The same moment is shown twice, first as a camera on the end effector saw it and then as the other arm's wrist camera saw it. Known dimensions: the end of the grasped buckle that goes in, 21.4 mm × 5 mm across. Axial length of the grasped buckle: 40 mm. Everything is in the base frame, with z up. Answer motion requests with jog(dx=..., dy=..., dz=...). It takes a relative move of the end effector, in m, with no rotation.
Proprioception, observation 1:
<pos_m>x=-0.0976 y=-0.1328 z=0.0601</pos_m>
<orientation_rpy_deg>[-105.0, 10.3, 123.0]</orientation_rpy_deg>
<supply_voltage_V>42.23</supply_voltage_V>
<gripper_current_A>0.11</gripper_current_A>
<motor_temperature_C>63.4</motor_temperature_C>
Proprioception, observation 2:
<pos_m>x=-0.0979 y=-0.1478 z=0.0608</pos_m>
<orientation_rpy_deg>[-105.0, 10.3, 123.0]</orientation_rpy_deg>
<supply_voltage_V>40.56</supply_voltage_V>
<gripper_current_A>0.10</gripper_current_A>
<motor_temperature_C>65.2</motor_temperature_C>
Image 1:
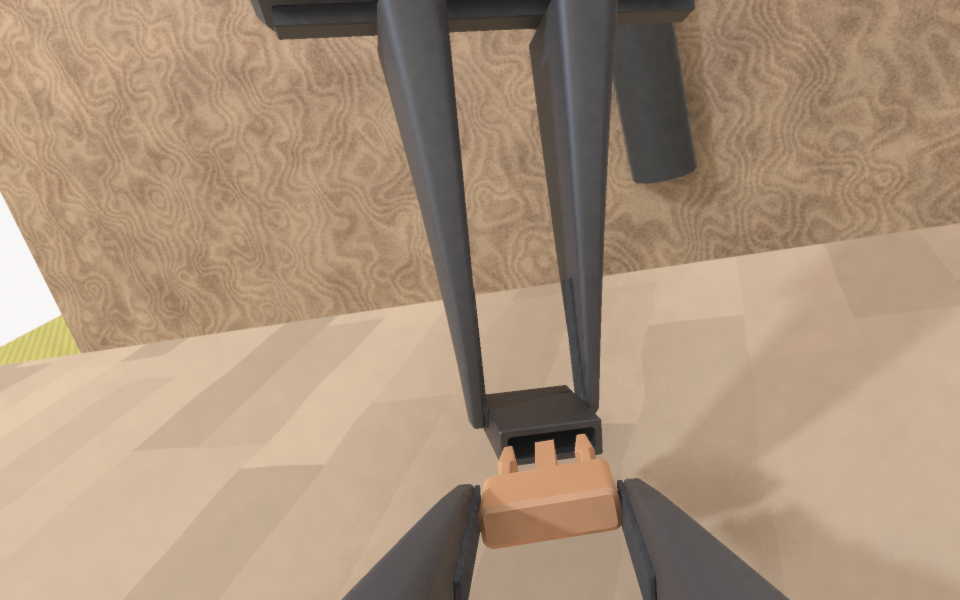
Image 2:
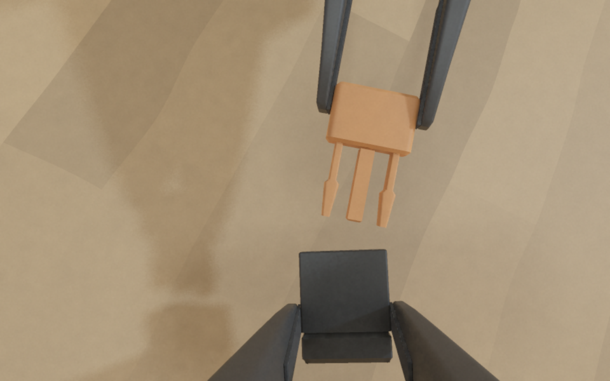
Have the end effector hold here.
jog(dx=0.0000, dy=0.0000, dz=0.0000)

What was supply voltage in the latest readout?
40.56 V
